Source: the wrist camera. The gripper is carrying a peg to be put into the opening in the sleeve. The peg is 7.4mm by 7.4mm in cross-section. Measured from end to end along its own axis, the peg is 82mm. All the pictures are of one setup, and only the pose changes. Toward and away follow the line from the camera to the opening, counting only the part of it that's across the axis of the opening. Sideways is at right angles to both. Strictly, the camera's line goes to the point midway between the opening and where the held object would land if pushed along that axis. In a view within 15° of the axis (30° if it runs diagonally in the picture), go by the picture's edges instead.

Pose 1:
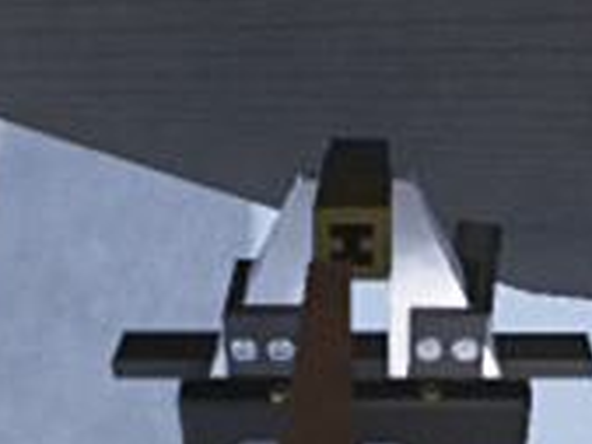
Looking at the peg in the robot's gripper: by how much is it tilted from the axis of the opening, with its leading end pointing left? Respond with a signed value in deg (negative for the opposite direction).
1.3
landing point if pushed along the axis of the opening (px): (332, 264)
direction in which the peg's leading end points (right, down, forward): [-0.06, -0.27, 0.96]
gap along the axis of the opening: 7.7 mm

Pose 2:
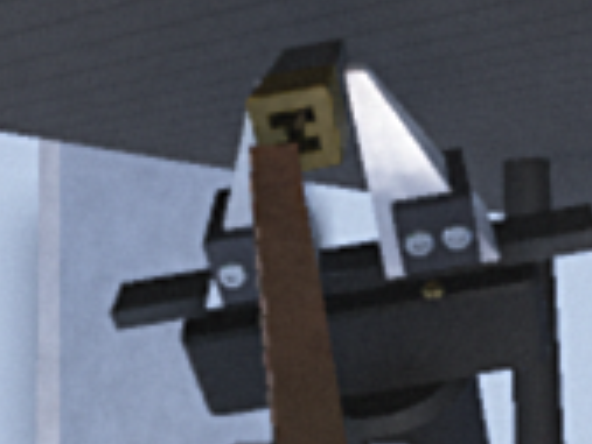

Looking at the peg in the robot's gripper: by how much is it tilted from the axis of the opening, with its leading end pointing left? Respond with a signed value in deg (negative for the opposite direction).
17.9
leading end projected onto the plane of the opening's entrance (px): (281, 144)
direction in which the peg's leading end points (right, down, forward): [-0.19, -0.62, 0.76]
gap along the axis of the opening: 12.0 mm

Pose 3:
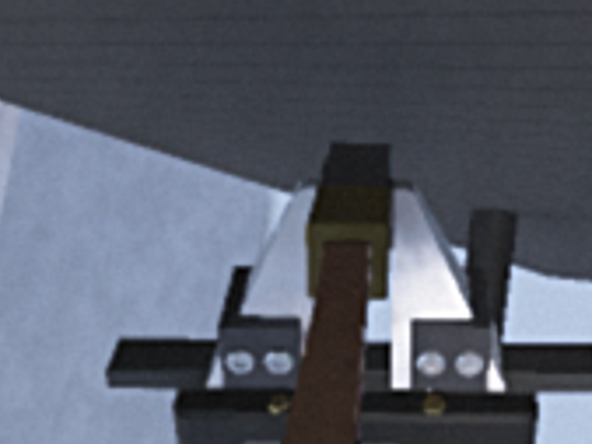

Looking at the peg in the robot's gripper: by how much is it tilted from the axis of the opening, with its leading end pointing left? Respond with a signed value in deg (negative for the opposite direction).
-0.2
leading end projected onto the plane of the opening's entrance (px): (348, 262)
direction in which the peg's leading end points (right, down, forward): [-0.01, -0.32, 0.95]
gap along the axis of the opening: 0.2 mm

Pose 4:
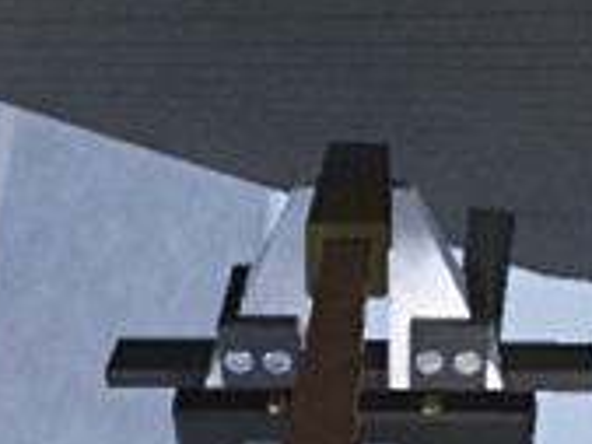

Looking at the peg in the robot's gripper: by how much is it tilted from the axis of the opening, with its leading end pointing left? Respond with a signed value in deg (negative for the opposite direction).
0.0
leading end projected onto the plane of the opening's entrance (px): (346, 261)
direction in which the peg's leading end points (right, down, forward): [-0.01, -0.32, 0.95]
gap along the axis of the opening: 0.7 mm

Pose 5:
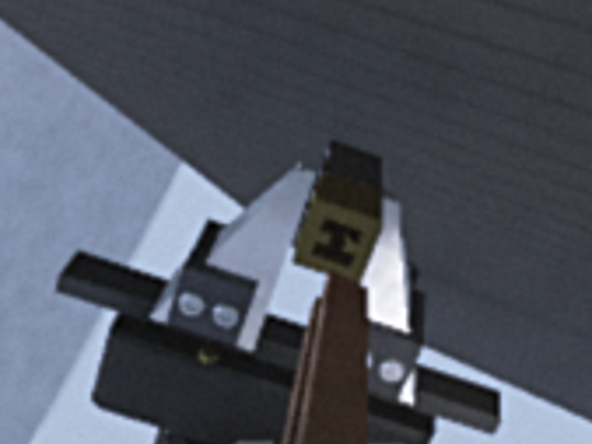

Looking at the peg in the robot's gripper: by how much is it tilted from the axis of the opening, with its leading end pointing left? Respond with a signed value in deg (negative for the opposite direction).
0.2
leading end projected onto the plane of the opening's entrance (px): (344, 261)
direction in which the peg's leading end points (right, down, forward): [-0.03, -0.21, 0.98]
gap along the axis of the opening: 18.1 mm
